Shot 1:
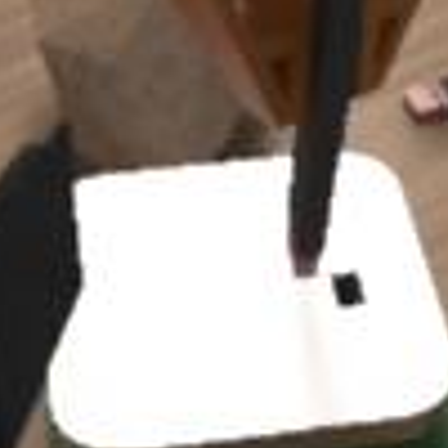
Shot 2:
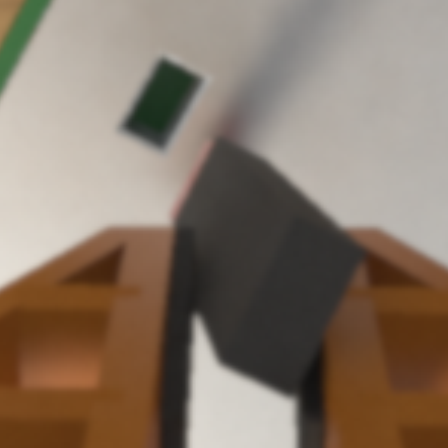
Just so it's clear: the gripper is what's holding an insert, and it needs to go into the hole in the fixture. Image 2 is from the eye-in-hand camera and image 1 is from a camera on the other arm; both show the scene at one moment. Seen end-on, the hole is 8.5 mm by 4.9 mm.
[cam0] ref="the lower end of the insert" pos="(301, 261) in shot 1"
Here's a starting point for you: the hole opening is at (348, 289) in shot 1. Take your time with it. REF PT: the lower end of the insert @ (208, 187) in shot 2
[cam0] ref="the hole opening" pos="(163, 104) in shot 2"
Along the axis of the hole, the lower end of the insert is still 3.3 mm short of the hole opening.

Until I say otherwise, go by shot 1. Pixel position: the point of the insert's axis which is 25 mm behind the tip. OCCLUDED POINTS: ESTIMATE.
(314, 165)
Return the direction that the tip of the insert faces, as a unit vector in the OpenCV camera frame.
[-0.13, 0.63, 0.77]
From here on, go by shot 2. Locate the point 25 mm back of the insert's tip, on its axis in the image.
(231, 221)
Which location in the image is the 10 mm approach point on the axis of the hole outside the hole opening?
(165, 128)
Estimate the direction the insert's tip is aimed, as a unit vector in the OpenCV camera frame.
[-0.02, -0.08, 1.00]
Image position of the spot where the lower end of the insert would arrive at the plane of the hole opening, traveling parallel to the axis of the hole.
(206, 178)
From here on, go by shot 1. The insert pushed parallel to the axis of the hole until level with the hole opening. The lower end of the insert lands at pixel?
(301, 275)
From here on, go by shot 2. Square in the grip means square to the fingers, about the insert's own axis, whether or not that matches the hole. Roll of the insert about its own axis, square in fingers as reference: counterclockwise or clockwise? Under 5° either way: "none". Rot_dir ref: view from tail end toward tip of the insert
Clockwise
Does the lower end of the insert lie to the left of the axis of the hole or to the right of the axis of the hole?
Right
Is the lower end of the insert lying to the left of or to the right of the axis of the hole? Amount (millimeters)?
4.4 mm right
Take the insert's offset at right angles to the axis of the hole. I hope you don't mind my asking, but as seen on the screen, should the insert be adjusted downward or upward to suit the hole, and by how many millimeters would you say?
Upward, 7.7 mm
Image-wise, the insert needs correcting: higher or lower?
Higher
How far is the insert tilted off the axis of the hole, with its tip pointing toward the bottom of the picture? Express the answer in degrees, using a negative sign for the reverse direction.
10
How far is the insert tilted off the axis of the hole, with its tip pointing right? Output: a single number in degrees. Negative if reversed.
-2
